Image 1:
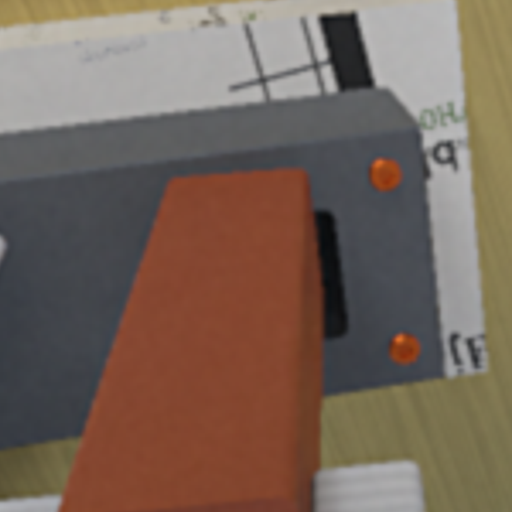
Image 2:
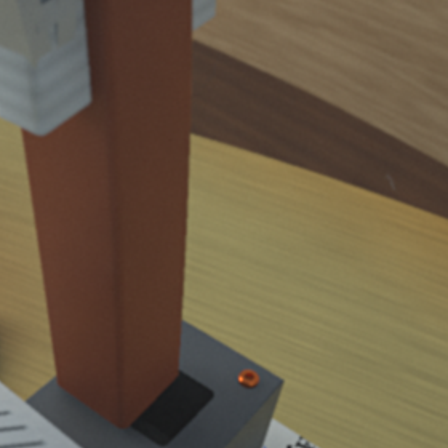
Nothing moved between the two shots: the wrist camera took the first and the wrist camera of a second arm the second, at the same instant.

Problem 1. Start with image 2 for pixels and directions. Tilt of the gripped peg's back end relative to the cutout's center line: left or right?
Left
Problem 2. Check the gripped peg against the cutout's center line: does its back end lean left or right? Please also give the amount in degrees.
Left, 4°
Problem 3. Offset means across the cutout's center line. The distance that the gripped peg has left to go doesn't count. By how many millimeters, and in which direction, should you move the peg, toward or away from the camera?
1.4 mm toward the camera
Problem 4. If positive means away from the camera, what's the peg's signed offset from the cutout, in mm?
+1.4 mm
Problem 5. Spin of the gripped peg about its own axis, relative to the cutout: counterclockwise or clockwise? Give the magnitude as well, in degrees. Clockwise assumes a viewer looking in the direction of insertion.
Clockwise, 1°
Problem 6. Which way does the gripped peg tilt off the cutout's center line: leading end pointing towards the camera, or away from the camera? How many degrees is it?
Away, 6°
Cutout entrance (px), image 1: [274, 283]
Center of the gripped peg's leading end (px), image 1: [246, 240]
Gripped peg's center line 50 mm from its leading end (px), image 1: [222, 400]
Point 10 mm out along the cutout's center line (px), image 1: [283, 308]
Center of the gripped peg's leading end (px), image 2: [117, 377]
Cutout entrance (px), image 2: [154, 396]
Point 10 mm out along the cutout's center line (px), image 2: [160, 361]
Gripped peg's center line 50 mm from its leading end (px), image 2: [109, 173]
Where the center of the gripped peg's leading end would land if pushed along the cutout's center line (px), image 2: [116, 386]
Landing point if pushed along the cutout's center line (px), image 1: [244, 234]
